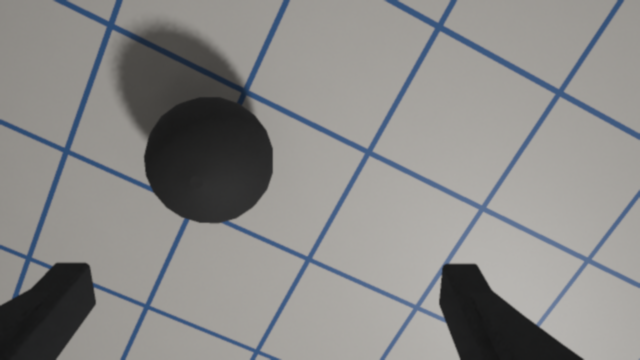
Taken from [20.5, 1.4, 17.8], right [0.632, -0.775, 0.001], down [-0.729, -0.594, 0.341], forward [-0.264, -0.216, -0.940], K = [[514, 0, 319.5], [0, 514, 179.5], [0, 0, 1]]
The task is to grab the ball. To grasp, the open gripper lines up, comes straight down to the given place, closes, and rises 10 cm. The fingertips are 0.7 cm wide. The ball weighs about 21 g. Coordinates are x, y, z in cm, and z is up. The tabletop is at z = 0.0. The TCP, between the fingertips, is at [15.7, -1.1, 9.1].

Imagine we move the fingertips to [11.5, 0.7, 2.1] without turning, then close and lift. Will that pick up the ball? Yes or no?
No
